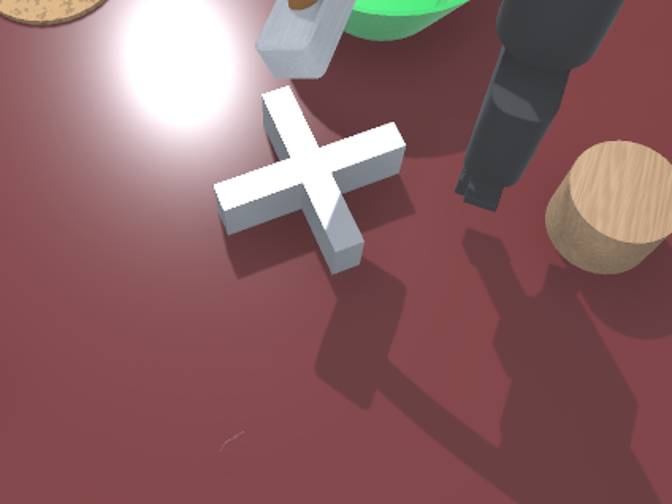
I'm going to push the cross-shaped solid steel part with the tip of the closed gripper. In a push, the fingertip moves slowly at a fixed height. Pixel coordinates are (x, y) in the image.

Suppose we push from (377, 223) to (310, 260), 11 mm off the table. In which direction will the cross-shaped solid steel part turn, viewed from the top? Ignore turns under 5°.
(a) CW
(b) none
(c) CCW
a
